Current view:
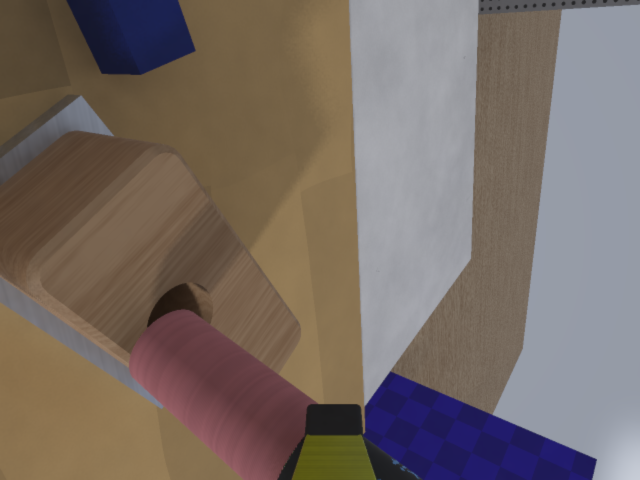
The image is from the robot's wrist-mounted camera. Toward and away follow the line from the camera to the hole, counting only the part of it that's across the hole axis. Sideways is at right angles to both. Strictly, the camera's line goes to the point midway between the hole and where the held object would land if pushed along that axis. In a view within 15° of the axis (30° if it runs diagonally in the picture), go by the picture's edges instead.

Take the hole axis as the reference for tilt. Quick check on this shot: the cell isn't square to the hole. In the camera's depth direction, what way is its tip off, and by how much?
Toward the camera, 9.2°
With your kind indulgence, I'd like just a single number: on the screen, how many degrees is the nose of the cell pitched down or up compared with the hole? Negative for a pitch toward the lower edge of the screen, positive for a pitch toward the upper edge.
+7.7°
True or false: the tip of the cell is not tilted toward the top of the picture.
False
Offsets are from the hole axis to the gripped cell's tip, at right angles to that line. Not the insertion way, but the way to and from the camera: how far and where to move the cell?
8 mm farther from the camera
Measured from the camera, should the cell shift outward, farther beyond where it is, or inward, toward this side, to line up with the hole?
Outward
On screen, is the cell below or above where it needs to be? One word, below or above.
below
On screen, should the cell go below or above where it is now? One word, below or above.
above
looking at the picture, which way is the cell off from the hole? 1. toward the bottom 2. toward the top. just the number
1
